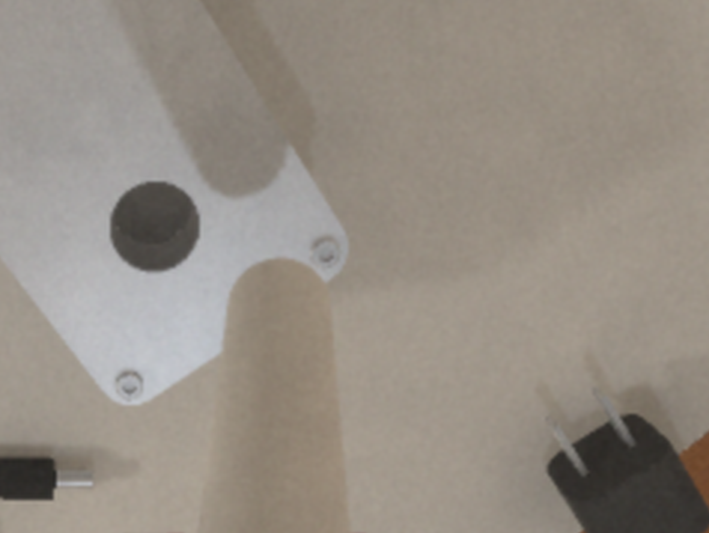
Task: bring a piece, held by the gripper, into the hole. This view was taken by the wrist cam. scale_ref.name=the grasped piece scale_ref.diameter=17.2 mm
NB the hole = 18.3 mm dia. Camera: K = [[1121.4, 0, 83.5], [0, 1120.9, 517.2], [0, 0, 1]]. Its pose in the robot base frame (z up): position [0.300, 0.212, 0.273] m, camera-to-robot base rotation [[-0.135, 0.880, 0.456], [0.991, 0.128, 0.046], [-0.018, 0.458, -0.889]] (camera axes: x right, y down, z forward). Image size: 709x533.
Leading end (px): [278, 307]
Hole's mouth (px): [154, 227]
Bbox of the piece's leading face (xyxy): [227, 258, 330, 354]
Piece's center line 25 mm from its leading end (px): [277, 367]
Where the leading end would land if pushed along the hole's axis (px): [249, 246]
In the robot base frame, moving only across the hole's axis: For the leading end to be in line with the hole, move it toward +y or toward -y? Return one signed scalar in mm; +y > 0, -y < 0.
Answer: -20
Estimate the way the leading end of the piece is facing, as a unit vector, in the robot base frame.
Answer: [-0.09, 0.12, -0.99]
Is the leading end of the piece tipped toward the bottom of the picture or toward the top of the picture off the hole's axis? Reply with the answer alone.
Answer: Up
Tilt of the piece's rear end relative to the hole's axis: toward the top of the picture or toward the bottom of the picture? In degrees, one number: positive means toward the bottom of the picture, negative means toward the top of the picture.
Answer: 4
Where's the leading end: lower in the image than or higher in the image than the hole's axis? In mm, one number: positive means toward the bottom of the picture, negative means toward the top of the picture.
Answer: 4
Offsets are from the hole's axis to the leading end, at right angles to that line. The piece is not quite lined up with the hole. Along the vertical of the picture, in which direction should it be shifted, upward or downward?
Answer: Upward
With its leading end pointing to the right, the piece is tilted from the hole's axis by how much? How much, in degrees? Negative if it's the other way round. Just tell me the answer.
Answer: 8
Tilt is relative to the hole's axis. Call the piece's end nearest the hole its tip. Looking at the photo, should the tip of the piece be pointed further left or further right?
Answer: It should be pointed further left.
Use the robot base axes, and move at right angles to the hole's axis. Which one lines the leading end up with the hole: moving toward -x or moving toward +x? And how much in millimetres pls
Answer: 1 mm -x
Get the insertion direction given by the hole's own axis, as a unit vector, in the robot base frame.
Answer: [0.00, 0.00, -1.00]
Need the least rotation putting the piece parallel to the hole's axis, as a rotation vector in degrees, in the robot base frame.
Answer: [-7, -5, 0]
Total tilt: 9°
